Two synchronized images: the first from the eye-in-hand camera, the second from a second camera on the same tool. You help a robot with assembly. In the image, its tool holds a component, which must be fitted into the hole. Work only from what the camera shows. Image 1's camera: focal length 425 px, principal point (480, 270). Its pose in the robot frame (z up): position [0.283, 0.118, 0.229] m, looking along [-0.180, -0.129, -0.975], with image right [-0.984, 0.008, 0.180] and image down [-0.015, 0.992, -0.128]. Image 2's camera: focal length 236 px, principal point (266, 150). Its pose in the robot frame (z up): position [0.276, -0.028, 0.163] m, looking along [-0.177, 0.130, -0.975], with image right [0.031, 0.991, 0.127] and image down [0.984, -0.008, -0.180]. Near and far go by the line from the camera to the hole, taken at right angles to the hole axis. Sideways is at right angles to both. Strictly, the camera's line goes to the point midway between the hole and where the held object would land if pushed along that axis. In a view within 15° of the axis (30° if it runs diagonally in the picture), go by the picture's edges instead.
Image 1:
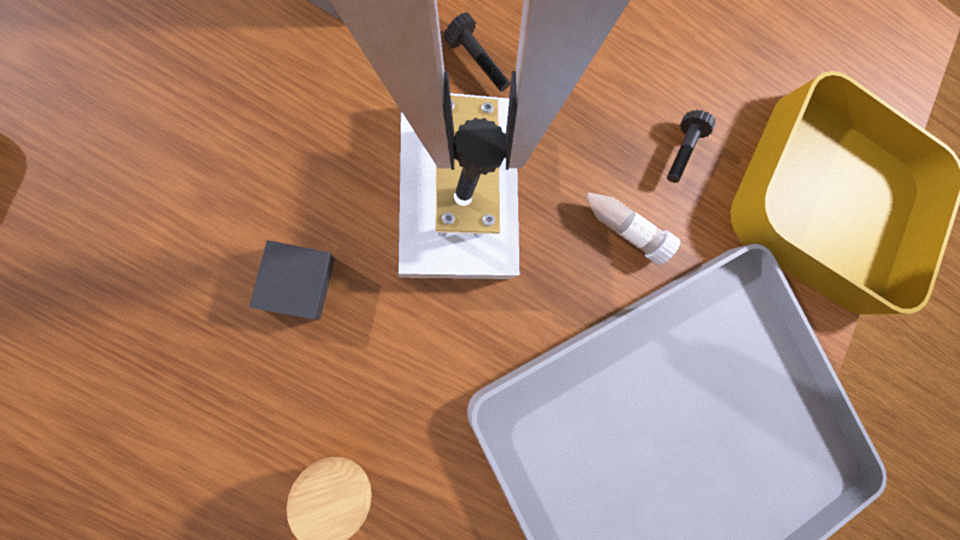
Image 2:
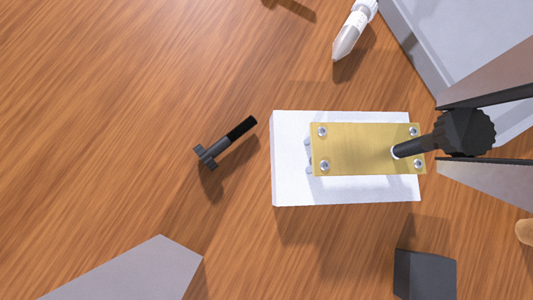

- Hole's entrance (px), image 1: (463, 196)
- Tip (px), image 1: (464, 192)
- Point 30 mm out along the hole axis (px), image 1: (474, 173)
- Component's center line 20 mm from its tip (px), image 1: (471, 173)
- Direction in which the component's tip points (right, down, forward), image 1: [-0.18, 0.23, 0.96]
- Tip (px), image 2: (399, 151)
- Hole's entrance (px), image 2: (397, 151)
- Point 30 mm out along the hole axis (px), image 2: (444, 139)
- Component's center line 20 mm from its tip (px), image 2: (424, 143)
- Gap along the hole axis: 2.5 mm
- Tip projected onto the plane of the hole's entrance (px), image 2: (396, 152)
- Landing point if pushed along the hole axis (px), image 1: (463, 194)
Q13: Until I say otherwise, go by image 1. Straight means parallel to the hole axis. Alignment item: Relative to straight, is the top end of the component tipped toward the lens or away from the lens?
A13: The top end is tipped 5° away from the lens.
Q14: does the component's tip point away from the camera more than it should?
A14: no
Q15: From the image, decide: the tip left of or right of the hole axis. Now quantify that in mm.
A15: 0.4 mm left
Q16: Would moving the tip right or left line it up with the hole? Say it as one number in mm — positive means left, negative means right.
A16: -0.4
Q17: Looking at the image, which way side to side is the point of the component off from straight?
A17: Right
